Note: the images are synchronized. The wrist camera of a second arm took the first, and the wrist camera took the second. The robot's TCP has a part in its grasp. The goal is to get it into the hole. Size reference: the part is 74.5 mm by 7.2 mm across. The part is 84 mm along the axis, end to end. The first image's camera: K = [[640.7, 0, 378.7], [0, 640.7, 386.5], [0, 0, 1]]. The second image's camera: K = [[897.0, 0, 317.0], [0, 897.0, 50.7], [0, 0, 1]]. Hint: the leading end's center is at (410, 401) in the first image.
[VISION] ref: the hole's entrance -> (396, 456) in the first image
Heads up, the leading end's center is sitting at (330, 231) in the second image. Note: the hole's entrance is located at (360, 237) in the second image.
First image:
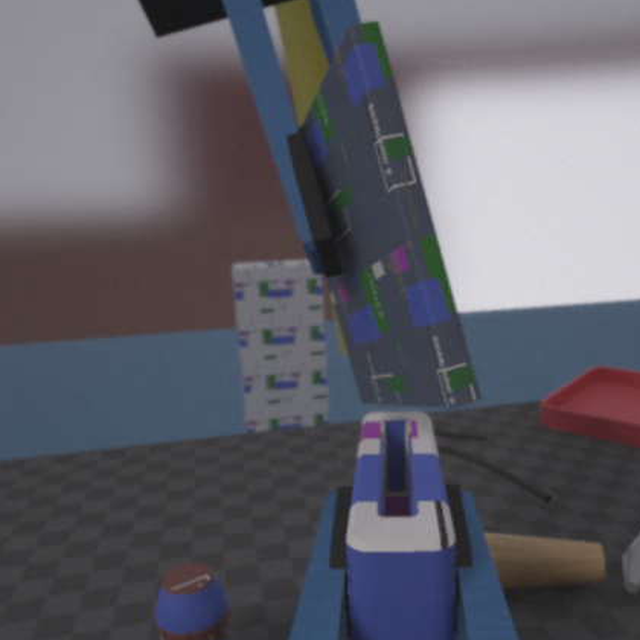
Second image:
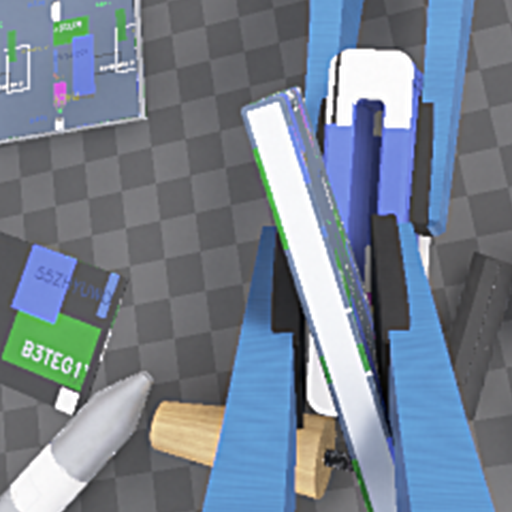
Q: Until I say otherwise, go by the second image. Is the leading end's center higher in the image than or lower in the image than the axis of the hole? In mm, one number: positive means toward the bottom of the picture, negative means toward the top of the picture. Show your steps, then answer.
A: Leading end at (330, 231), hole at (360, 237)
Gap along the axis ≈ 16.6 mm
Pushed straight in, it lands at (345, 231)
Its miss has a component of 6.0 px toward the top of the picture
Scale that way ≈ 3.82 px/mm
Offset = 6.0 / 3.82 = 1.6 mm
So: -1.6
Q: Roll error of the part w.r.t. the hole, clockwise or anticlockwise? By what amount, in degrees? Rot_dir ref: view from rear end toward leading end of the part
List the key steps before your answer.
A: Across its leading end, its midline runs from (317, 235) to (344, 227)
Matched to the hole, that would run from (316, 230) to (345, 232)
So it's rolled about 21° anticlockwise
So: anticlockwise, 21 degrees
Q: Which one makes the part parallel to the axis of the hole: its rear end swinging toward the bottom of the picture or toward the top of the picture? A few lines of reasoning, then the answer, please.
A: Leading end at (330, 231)
50 mm back along its center line: (331, 277)
If it were straight, that would be at (269, 230)
The difference has a component of 47.5 px toward the bottom of the picture
At about 5.22 px/mm, that's 47.5 / 5.22 = 9.1 mm
Its rear end leans asin(9.1 / 50) = 10° that way, so its leading end points toward the top of the picture
So: up
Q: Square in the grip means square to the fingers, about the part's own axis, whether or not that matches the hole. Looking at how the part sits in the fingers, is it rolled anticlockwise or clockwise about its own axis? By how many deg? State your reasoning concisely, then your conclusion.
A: Across its leading end, its midline runs from (317, 235) to (344, 227)
Square in the fingers, that would run from (316, 231) to (345, 231)
So it's rolled about 16° anticlockwise
So: anticlockwise, 16 degrees
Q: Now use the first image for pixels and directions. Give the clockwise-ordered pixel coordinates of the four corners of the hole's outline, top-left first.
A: (383, 417), (406, 417), (415, 515), (380, 516)
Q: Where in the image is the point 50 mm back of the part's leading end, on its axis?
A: (360, 224)
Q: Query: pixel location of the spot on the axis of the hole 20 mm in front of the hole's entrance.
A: (395, 388)
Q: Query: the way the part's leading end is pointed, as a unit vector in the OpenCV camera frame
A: [0.27, 0.96, 0.07]
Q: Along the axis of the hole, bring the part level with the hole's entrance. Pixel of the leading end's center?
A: (410, 458)
